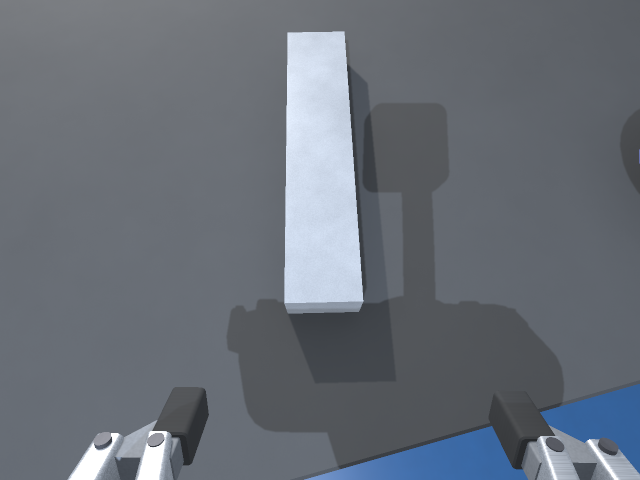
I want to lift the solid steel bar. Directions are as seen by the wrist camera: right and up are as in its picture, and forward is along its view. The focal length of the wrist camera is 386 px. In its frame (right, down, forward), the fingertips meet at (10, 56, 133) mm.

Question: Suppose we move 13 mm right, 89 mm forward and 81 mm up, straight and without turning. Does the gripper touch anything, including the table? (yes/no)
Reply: no
